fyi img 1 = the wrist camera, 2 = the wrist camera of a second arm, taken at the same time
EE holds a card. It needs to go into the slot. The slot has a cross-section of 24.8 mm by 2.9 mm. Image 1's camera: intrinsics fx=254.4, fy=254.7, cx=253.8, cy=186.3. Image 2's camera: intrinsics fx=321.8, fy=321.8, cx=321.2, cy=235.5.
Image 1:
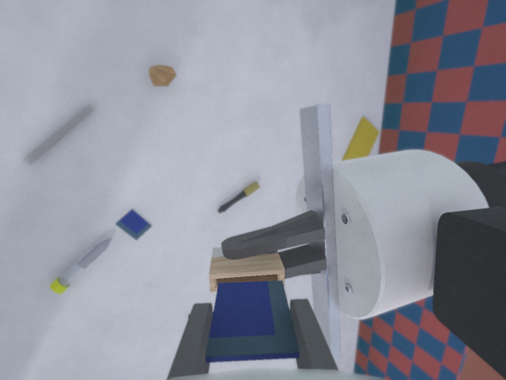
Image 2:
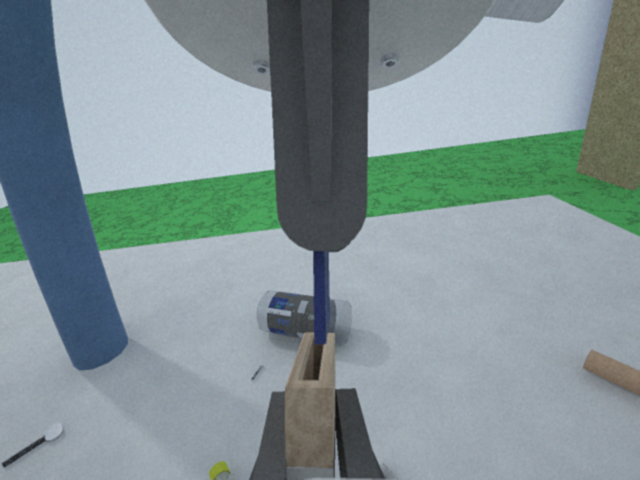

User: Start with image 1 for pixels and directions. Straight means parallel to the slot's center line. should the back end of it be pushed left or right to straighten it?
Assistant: right
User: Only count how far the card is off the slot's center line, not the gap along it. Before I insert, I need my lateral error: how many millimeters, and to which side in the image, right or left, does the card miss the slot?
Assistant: 1.0 mm, right
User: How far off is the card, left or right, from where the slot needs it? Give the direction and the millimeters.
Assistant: 1.0 mm right
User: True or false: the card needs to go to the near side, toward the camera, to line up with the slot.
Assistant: False
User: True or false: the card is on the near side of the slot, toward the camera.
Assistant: True
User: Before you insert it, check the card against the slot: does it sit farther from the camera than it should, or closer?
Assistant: Closer
